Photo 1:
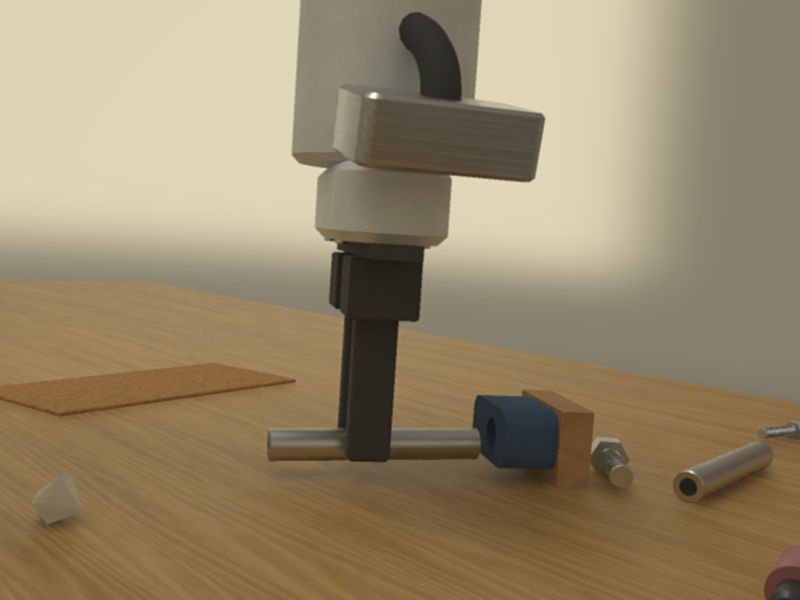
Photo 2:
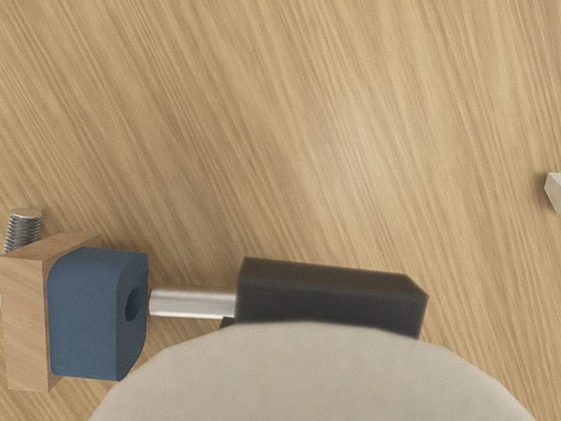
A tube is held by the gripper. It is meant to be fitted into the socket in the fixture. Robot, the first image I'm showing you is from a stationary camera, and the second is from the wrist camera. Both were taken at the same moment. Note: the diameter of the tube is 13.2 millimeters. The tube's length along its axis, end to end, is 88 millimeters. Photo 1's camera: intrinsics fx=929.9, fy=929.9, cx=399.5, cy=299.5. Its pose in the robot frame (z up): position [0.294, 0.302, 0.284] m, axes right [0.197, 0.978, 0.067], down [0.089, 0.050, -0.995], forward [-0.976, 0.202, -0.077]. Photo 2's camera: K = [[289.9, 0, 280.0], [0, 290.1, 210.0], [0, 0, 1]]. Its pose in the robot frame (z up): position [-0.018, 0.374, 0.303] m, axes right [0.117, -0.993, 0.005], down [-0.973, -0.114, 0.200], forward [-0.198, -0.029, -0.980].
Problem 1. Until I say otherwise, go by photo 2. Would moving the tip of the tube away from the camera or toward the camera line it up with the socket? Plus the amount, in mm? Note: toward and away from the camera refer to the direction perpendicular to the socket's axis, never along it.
4.1 mm toward
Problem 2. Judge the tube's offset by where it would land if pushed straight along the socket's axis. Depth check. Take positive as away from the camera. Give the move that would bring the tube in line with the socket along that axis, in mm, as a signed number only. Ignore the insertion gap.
-4.1
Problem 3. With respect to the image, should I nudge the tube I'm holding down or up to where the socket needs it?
down
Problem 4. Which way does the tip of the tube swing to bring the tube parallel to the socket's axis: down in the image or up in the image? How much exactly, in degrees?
3 degrees up
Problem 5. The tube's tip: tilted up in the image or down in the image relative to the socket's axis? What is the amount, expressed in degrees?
3 degrees down
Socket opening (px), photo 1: (491, 433)
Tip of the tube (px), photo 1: (475, 443)
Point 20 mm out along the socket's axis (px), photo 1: (445, 432)
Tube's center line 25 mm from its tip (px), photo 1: (419, 444)
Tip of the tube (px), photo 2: (156, 299)
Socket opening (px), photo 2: (133, 303)
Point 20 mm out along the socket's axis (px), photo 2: (185, 308)
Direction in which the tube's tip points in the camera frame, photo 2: [-1.00, -0.07, -0.03]
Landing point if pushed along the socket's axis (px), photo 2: (139, 297)
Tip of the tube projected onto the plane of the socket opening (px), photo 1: (490, 444)
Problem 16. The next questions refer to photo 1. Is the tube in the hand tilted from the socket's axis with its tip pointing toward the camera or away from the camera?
Away
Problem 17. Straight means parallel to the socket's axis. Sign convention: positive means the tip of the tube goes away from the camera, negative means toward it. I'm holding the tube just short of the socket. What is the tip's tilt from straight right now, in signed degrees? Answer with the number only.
2
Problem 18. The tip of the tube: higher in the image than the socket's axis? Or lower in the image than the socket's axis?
Lower
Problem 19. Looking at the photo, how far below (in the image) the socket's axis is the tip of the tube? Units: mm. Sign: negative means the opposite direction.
4.7
